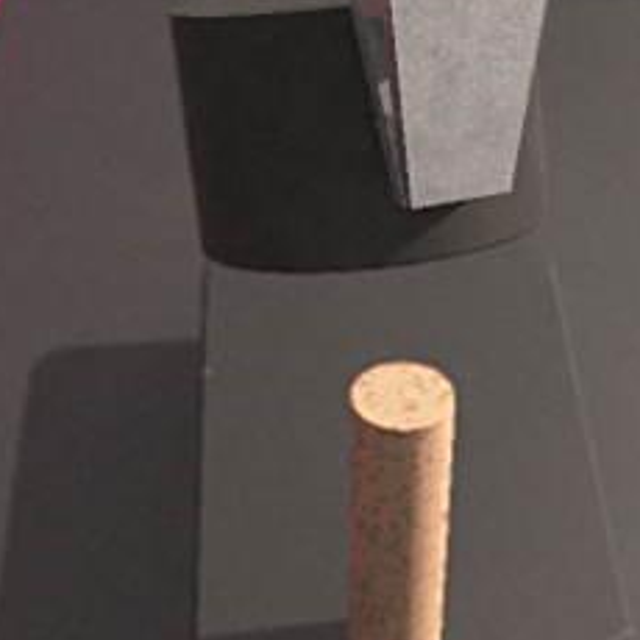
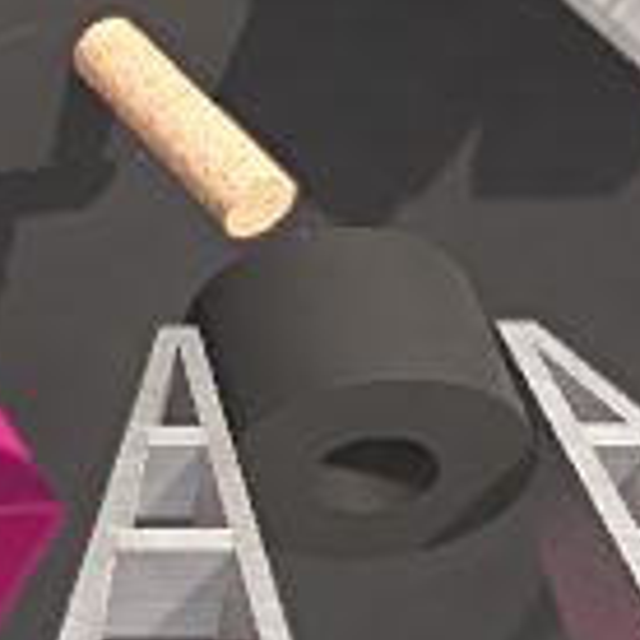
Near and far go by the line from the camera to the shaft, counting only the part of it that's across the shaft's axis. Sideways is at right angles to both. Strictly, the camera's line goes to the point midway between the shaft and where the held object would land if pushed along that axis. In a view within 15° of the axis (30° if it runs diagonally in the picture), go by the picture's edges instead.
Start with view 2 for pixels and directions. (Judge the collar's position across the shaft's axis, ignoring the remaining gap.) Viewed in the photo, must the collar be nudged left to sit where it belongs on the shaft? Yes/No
No

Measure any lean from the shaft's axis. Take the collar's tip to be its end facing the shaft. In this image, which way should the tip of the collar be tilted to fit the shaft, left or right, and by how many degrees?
Left, 18.9 degrees

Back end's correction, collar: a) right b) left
a

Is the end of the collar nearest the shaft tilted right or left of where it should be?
right
